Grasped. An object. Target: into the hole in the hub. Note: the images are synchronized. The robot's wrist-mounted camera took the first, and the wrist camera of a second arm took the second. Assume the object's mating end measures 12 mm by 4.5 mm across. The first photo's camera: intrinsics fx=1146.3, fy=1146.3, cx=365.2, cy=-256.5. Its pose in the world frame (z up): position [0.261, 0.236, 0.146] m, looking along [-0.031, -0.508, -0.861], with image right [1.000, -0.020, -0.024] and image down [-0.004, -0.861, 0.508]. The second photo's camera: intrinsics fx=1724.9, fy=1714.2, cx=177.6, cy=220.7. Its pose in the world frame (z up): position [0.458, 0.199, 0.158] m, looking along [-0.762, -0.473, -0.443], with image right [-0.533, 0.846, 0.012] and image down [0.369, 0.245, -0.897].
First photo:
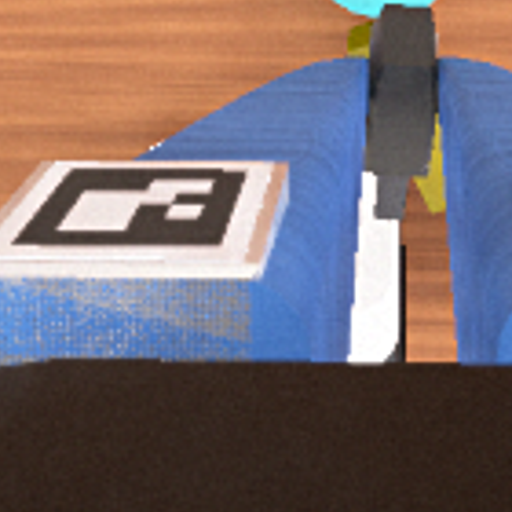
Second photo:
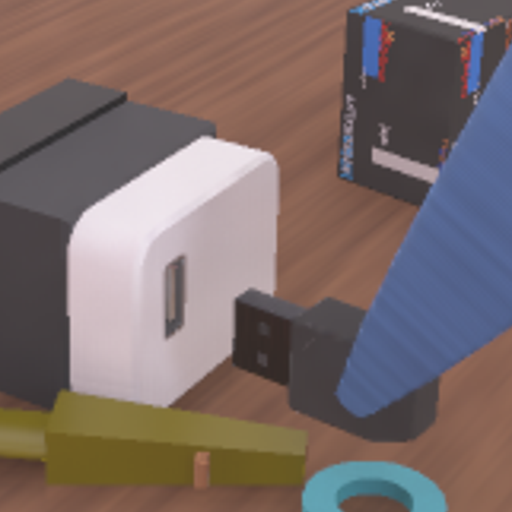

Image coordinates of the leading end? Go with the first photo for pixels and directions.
(388, 188)

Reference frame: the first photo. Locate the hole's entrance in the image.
(331, 235)

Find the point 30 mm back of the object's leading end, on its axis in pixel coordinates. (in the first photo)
(406, 47)

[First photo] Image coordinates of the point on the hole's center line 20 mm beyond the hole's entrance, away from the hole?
(327, 153)

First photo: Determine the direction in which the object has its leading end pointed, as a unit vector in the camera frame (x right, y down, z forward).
[-0.07, 0.86, 0.50]

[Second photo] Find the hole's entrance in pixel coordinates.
(174, 297)

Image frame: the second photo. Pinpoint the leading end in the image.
(240, 326)

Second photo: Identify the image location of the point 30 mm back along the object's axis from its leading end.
(411, 392)

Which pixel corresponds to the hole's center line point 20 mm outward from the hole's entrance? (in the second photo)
(281, 330)

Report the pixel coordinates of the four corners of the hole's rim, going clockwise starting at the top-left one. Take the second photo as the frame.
(166, 268), (183, 256), (182, 324), (165, 337)

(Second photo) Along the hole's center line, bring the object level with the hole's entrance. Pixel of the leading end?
(141, 295)

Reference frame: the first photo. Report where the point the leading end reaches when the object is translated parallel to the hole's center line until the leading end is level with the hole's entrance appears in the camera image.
(389, 261)

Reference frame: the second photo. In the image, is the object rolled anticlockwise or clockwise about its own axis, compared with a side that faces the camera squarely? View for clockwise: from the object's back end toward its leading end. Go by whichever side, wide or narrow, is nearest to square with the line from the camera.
Anticlockwise

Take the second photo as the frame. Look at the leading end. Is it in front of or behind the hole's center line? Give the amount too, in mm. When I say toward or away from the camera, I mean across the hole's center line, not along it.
In front, 10.7 mm

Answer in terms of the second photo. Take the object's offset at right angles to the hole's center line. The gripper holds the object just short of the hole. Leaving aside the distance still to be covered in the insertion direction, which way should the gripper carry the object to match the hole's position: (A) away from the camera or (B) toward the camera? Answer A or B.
A

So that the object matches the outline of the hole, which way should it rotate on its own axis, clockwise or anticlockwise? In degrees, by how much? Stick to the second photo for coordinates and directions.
0 degrees

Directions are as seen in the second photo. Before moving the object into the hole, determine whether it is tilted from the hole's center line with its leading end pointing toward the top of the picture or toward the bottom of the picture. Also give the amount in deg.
Up, 3 degrees

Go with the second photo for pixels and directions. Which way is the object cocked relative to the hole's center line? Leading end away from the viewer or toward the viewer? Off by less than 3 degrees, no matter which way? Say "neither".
Away

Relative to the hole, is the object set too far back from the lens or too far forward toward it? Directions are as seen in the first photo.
Too far forward toward the lens, 5.4 mm.

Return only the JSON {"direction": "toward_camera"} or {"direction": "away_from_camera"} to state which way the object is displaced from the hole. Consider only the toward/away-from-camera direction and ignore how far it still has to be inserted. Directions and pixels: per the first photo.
{"direction": "toward_camera"}
